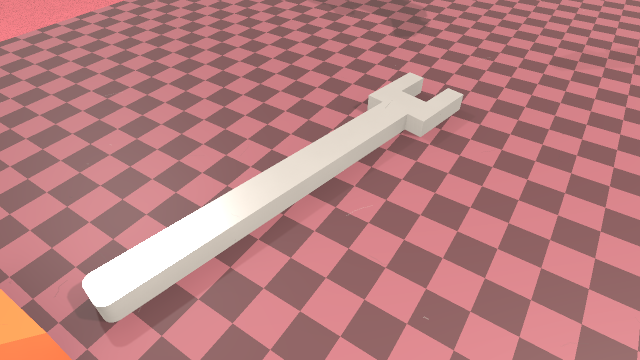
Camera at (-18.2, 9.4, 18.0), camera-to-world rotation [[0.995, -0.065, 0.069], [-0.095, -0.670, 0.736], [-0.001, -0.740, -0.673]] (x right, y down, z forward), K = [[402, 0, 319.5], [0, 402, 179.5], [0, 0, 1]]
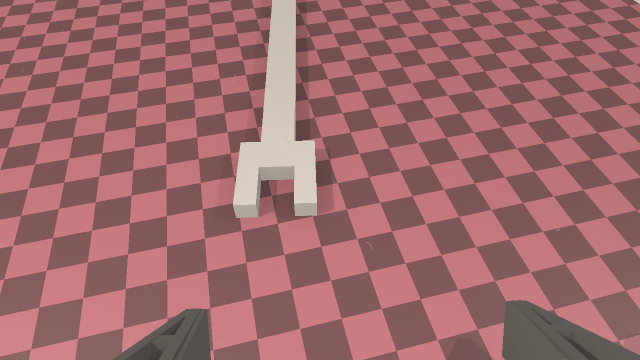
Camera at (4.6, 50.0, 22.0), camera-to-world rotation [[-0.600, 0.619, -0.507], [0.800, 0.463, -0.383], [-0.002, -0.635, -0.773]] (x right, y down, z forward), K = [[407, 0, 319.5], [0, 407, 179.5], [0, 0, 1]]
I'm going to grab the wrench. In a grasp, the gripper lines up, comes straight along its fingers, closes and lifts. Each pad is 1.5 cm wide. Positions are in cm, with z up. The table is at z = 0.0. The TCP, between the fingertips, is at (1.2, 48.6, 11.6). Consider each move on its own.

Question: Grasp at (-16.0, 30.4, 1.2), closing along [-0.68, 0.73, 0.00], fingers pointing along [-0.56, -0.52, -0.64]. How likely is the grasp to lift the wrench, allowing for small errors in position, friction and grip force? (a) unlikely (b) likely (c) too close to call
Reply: b

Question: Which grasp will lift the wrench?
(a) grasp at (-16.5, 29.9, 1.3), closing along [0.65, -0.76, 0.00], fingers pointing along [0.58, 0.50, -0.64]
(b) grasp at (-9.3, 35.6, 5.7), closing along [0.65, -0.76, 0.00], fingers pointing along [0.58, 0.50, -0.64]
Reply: (a)
